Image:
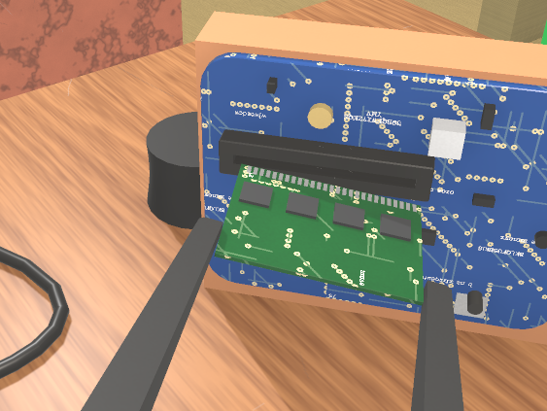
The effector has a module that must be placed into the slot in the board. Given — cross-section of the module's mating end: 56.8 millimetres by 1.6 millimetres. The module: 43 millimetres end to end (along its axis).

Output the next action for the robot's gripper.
Swing the module's back end 4 deg to the left, pivoting on its leading end. Roll it 9 deg anticlockwise, as seen from its back end. Shift the module 3.6 mm to the left. Then push it straight in.

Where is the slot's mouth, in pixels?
x=322, y=171

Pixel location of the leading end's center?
x=330, y=186

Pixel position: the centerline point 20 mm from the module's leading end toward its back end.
x=325, y=226

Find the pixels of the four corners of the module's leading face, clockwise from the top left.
x=244, y=164, x=418, y=204, x=416, y=208, x=243, y=168

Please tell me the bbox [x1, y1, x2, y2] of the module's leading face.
[243, 164, 418, 208]

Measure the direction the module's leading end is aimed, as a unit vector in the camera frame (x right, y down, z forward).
[0.16, -0.58, 0.80]

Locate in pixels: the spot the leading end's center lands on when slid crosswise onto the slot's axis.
x=318, y=184

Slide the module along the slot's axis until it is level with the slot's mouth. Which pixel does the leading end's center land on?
x=333, y=173

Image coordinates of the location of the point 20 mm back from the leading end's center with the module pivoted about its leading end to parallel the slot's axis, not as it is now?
x=320, y=225
